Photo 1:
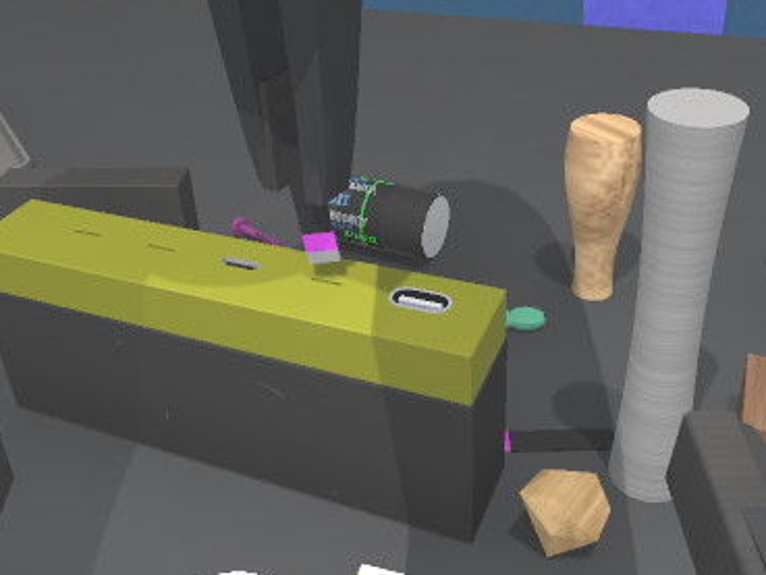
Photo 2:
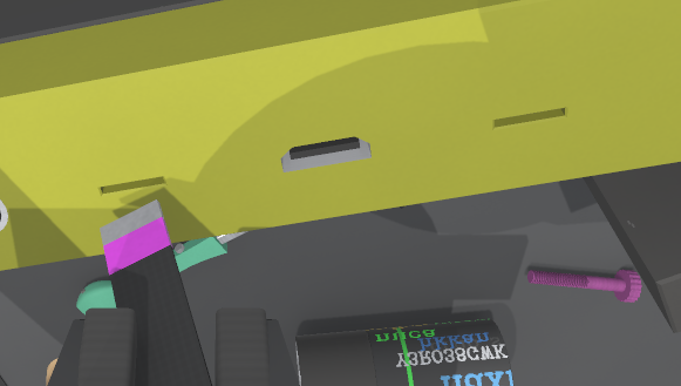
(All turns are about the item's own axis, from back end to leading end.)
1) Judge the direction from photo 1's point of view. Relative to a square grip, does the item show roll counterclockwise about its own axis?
yes
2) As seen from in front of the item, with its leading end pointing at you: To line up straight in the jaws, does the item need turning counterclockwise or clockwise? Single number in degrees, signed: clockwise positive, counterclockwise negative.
-24
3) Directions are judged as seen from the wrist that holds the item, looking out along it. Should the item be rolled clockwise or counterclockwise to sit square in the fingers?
clockwise
